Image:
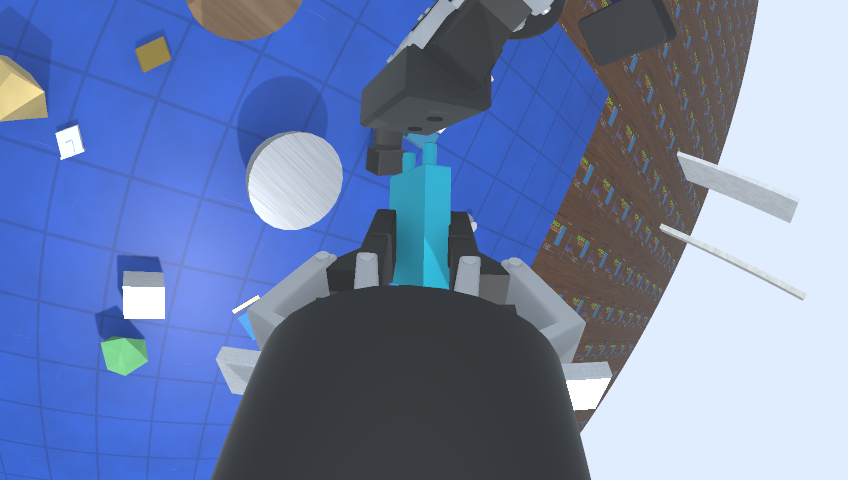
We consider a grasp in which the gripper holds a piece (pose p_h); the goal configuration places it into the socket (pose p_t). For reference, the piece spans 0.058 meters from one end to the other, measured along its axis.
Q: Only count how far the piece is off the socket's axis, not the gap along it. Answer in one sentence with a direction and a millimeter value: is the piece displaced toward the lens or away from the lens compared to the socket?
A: It is displaced 4 mm away from the lens.
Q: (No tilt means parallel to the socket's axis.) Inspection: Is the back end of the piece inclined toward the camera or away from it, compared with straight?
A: The back end is inclined 3° toward the camera.
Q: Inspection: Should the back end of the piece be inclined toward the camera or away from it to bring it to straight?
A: The back end should be inclined 3° away from the camera.
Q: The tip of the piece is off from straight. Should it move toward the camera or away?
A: toward
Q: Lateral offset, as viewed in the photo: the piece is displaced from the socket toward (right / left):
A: Left
